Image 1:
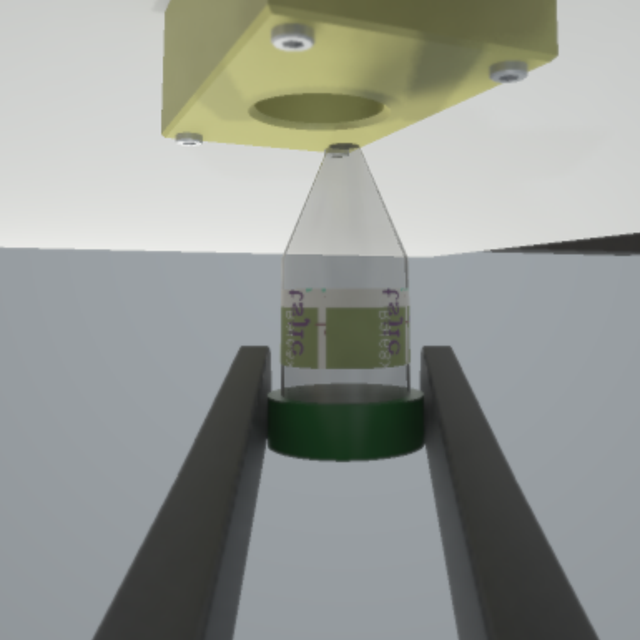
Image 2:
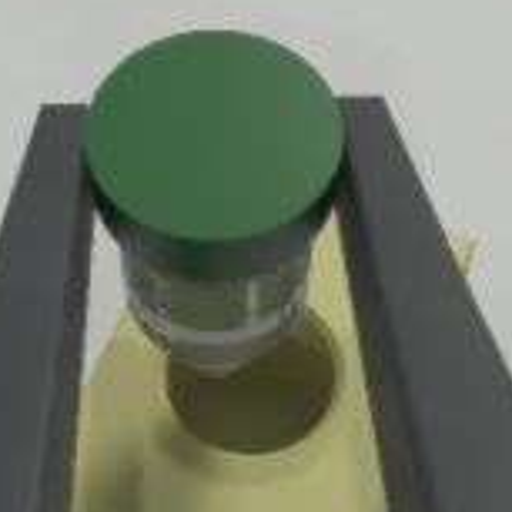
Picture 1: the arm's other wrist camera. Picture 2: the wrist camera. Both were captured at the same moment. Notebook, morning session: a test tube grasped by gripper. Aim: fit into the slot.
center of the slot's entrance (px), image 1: [319, 113]
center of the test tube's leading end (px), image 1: [344, 146]
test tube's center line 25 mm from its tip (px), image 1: [344, 272]
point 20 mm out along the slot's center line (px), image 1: [319, 212]
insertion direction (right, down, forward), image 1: [0.00, -0.99, 0.12]
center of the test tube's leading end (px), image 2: [218, 357]
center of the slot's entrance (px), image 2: [250, 370]
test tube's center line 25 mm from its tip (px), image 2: [216, 271]
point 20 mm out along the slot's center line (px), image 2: [252, 307]
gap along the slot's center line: 6.9 mm
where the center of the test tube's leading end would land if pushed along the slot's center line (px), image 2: [218, 377]
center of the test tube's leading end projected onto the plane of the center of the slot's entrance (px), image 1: [344, 112]
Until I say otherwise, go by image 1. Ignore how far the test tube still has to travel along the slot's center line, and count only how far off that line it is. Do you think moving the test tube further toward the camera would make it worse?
Yes
